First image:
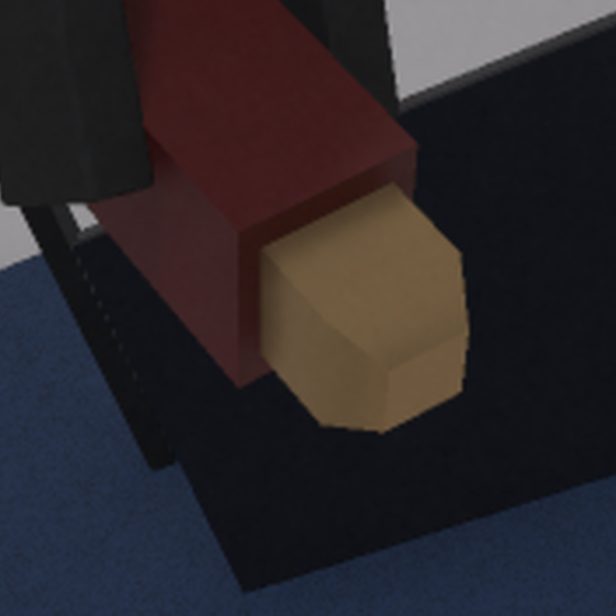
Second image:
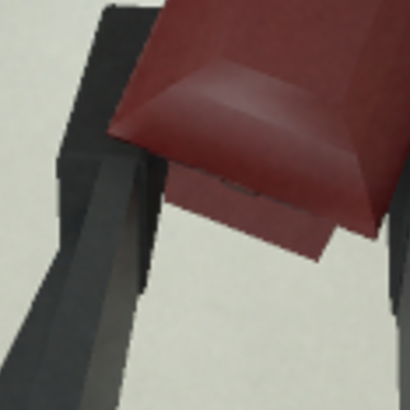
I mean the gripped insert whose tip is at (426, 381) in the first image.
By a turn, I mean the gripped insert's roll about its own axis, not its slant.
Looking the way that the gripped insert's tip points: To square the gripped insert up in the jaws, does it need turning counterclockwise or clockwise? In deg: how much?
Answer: 17° counterclockwise
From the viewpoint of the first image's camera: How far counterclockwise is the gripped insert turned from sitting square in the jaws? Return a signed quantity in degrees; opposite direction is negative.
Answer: 17
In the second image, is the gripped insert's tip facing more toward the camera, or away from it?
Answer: Away
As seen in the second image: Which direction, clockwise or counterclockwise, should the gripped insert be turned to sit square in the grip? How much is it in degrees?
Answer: 17° counterclockwise
